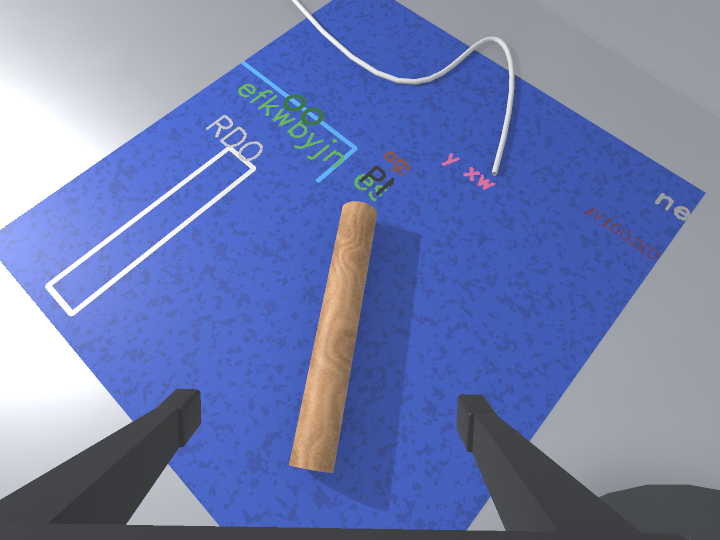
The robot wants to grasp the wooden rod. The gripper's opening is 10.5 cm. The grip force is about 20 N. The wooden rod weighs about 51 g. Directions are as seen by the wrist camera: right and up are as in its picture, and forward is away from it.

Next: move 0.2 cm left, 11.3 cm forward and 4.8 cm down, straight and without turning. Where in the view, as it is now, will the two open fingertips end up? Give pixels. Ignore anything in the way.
(260, 424) and (415, 427)

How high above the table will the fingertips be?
-3.0 cm

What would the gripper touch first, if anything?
The table
